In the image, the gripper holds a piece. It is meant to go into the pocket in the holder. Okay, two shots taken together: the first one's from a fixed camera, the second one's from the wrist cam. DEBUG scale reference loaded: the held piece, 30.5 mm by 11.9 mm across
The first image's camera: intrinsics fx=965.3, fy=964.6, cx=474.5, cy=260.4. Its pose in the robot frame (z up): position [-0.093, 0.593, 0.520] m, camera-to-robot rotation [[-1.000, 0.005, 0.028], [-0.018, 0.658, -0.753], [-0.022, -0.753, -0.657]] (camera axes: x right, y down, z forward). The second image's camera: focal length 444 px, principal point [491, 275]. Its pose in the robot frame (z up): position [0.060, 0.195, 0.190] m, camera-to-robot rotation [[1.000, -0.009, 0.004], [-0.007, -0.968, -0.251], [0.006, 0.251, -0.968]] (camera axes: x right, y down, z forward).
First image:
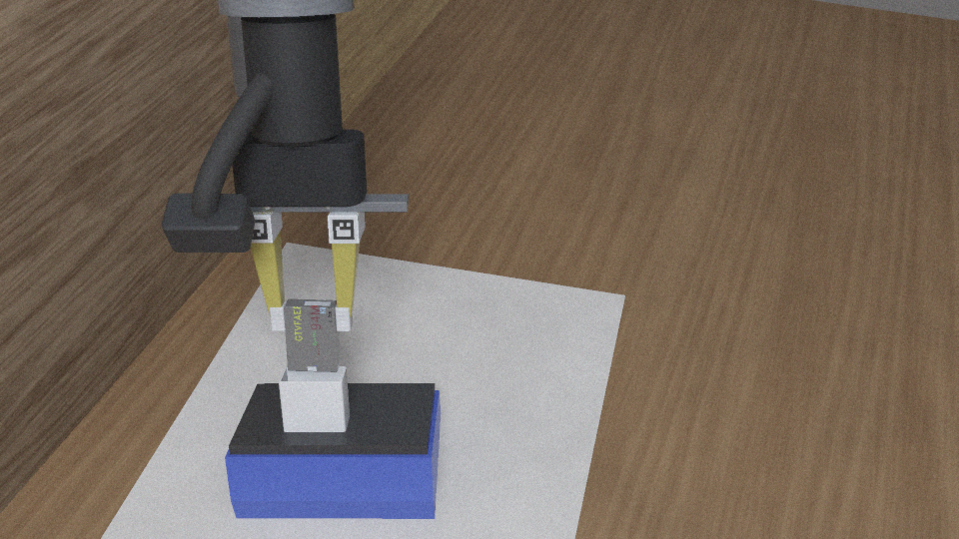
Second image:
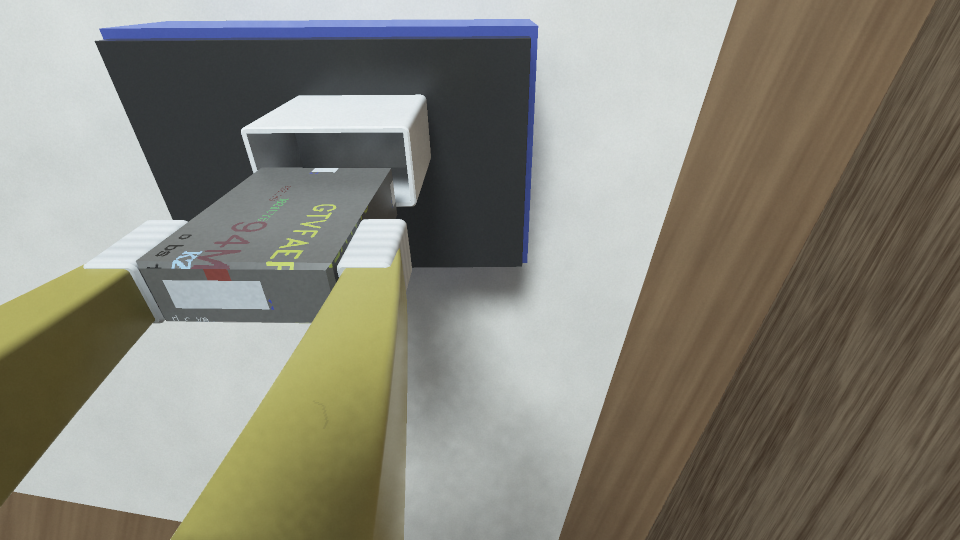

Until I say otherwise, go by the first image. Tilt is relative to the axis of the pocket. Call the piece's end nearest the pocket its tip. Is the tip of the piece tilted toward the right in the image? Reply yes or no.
no

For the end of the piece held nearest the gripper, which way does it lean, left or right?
right
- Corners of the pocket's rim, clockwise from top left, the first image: [286, 367], [344, 367], [339, 381], [280, 381]
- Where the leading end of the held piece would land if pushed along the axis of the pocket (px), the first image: [314, 370]
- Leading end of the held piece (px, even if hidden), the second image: [332, 190]
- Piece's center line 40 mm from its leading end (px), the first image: [311, 309]
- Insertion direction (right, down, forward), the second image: [-0.01, -0.55, 0.84]
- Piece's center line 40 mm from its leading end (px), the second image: [253, 283]
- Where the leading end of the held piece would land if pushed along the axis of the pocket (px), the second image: [334, 187]
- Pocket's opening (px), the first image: [312, 374]
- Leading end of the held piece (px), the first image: [314, 367]

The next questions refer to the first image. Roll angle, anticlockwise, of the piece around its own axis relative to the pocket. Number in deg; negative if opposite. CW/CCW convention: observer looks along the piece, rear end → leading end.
0
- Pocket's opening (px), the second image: [332, 169]

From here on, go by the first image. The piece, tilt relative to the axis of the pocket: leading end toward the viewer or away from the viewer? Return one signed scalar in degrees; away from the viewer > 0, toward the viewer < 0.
1
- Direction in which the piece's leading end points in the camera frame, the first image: [-0.02, 0.92, 0.39]
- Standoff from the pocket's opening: 2.1 mm

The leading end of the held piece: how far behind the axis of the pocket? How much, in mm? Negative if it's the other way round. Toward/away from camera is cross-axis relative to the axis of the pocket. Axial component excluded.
4.3
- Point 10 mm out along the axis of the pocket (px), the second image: [319, 185]
